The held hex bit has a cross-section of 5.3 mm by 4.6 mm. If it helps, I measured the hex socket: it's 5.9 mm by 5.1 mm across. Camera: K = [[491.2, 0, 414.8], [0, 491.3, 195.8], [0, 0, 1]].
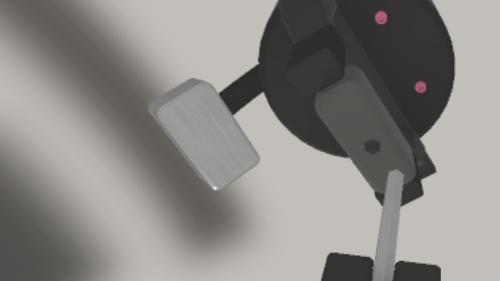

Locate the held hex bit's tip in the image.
x=395, y=176
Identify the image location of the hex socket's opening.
x=372, y=147
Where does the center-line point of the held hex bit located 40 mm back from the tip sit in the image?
x=383, y=266
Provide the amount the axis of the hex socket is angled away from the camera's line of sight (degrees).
29°
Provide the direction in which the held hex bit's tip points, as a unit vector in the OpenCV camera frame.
[0.04, -0.58, 0.81]
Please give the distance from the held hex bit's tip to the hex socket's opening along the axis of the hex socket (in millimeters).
13.0 mm
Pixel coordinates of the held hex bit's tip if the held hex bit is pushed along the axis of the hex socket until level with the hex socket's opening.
x=392, y=154
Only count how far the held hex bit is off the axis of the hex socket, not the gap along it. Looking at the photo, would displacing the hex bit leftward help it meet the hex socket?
Yes
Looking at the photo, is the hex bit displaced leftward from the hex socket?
No
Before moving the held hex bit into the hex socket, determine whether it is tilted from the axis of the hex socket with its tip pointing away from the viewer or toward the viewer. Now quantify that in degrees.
0°
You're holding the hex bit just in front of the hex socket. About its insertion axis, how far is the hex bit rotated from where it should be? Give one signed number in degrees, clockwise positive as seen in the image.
+14°
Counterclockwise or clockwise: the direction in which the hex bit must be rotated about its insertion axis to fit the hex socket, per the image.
counterclockwise
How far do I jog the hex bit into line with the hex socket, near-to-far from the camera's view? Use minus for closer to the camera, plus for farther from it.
-3.6 mm
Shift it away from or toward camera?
Toward
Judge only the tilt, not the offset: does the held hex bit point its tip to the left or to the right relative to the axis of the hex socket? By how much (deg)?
right, 8°
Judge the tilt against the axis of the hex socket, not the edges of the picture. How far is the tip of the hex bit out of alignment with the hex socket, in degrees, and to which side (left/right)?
8 degrees, right
